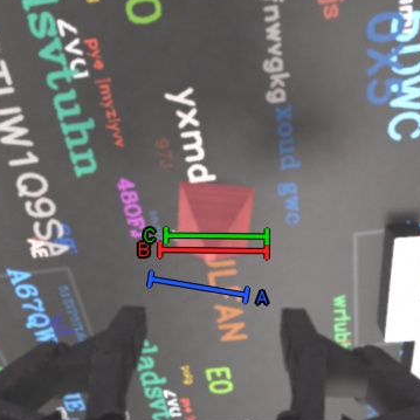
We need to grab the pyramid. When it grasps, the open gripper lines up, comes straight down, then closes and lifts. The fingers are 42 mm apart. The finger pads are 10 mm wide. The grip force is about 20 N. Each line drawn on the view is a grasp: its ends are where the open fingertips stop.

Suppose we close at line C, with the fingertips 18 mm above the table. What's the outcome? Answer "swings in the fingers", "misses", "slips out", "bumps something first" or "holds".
holds
